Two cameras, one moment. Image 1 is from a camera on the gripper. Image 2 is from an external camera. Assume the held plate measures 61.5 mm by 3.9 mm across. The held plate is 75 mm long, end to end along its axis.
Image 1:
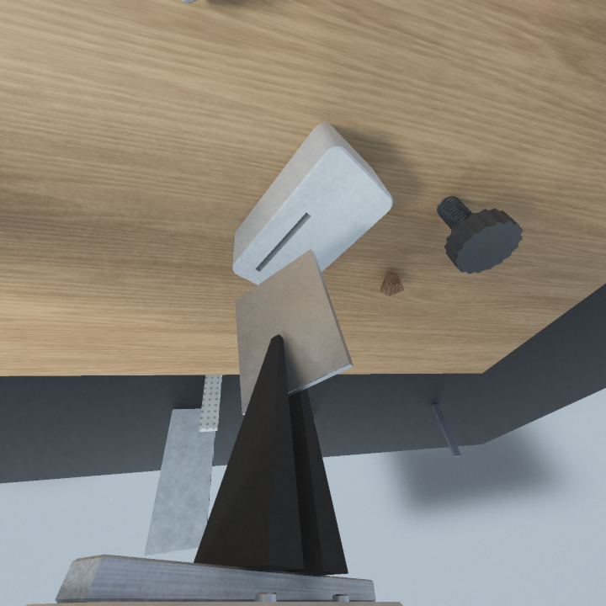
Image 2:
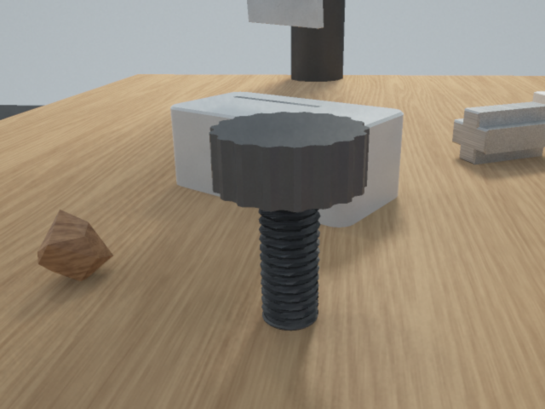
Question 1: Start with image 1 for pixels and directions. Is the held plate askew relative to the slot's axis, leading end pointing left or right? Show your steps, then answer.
Leading end at (272, 277)
50 mm back along its center line: (285, 346)
If it were straight, that would be at (277, 344)
The difference has a component of 7.9 px right
At about 1.97 px/mm, that's 7.9 / 1.97 = 4.0 mm
Its tail end leans asin(4.0 / 50) = 5° that way, so its leading end points left
=> Left

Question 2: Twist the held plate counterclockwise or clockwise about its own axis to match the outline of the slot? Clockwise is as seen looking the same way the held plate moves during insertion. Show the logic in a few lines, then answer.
Across its leading end, its midline runs from (237, 301) to (312, 250)
Matched to the slot, that would run from (245, 305) to (304, 244)
So it's rolled about 13° clockwise
=> Counterclockwise

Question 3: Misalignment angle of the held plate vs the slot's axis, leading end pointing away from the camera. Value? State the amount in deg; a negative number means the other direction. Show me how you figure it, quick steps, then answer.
If it were straight, the held plate would be seen about 42° from end-on
It's seen about 46° from end-on
Its tail end leans 46 - 42 = 4° away from the camera, so its leading end points toward the camera
=> -4

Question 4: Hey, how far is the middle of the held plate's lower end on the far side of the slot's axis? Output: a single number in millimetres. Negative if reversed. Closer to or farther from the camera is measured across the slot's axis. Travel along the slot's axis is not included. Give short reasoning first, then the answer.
Image 1: leading end at (272, 277), slot at (281, 244)
Image 2: leading end at (283, 24), slot at (274, 101)
Let g be the gap along the axis, d the offset away from image 1's camera, and s the offset to the right in image 1
s ≈ -7.9 mm
In image 1 it looks 19.5 mm out along the axis: 0.59 g + 0.81 d + 0.03 s = 19.5
In image 2 it looks 42.7 mm out along the axis: 0.98 g - 0.01 d - 0.17 s = 42.7
Solving: g = 42.1 mm, d = -6.3 mm
=> -6.3
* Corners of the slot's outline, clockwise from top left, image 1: (306, 212), (311, 216), (259, 271), (255, 269)
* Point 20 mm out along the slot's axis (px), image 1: (283, 261)
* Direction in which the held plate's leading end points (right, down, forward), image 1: [-0.20, -0.77, 0.61]
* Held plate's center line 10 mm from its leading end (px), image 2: (282, 5)
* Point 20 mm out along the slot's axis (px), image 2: (274, 66)
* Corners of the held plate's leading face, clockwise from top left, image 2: (248, 22), (253, 21), (323, 27), (318, 28)
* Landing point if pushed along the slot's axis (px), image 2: (284, 98)
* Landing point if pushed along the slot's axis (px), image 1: (269, 238)
